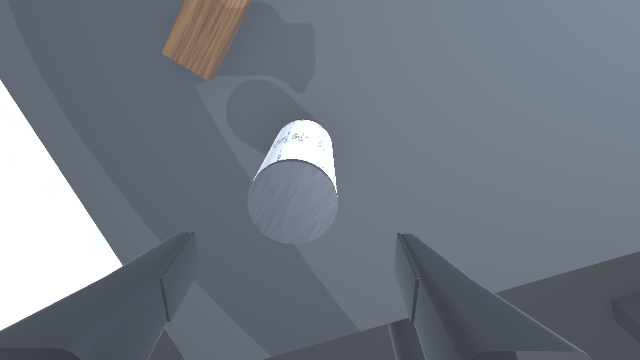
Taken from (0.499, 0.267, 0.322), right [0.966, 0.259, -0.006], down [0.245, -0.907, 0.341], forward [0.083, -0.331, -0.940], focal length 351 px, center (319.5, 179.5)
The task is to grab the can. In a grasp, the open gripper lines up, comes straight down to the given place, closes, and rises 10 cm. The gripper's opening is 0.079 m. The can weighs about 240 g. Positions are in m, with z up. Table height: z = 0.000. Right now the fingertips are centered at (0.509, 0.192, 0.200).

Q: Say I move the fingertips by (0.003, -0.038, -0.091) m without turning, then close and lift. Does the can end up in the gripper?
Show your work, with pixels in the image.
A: Open fingertips: (238, 228) and (354, 228)
Their height above the table: 0.109 m
Way in: clear.
The fingers overlap it by 0.025 m from their tips.
They meet a corner or a slope.
That's too steep for friction to hold.
Answer: No

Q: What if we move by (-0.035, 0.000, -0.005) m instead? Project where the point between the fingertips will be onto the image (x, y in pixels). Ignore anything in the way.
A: (213, 225)

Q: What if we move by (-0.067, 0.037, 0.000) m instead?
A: (134, 119)

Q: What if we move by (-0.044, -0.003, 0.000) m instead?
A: (185, 232)

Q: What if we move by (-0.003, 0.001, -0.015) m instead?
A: (293, 230)
